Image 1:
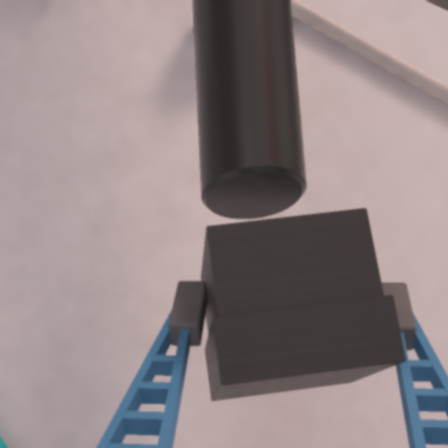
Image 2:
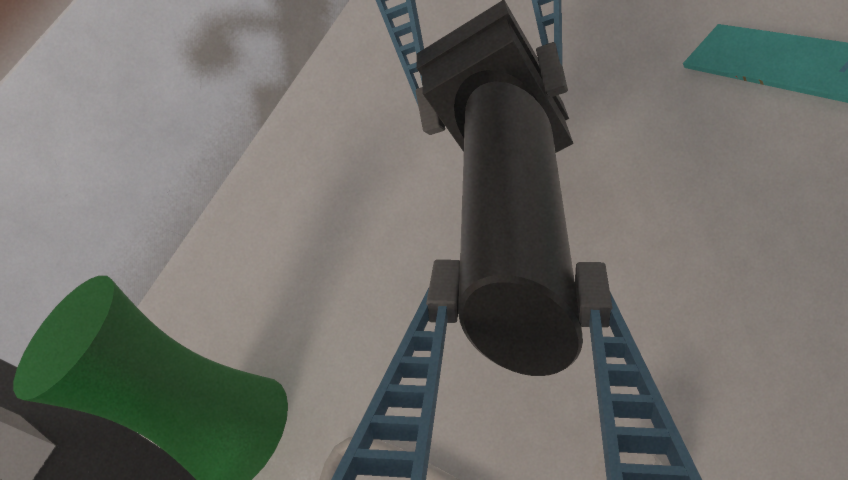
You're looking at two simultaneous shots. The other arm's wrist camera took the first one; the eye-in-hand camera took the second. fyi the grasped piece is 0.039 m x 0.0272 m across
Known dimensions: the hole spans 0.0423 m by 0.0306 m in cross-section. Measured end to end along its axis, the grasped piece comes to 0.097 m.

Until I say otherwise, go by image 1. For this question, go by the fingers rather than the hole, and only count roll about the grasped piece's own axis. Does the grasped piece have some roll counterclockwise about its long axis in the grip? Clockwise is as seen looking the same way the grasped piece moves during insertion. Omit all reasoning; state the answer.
yes
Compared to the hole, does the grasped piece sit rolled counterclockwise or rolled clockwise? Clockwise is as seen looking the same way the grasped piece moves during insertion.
counterclockwise
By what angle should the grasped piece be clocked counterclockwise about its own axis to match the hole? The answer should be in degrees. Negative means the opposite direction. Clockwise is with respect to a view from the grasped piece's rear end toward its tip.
-2
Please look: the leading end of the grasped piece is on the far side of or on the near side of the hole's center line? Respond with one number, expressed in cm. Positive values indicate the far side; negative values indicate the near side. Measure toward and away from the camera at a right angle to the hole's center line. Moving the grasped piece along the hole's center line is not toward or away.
-0.31
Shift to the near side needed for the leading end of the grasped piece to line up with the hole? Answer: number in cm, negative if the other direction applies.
-0.31
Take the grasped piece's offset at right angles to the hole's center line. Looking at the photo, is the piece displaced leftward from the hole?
Yes
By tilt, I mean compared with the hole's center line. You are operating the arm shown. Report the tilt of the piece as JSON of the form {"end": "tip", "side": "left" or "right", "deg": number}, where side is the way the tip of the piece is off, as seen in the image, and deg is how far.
{"end": "tip", "side": "left", "deg": 5}
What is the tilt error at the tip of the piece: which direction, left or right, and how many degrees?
Left, 5°
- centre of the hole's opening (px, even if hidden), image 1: (273, 245)
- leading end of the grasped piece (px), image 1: (253, 198)
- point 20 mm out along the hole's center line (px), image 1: (262, 173)
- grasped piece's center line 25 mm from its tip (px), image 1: (247, 109)
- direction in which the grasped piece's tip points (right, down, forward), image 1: [0.05, 0.96, -0.26]
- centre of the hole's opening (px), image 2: (500, 119)
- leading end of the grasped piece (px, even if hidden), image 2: (509, 126)
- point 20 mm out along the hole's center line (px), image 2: (505, 147)
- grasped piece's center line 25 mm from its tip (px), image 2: (511, 166)
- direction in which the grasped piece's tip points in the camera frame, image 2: [0.06, -0.64, 0.76]
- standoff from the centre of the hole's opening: 1.26 cm
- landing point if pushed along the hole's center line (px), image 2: (505, 109)
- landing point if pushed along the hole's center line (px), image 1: (260, 244)
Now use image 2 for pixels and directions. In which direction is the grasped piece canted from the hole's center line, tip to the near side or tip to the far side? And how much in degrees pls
1 degree to the near side
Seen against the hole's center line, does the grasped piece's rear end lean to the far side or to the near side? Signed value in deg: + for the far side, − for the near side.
1
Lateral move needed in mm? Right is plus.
-2.7 mm
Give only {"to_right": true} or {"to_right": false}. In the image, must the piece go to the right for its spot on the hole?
{"to_right": false}
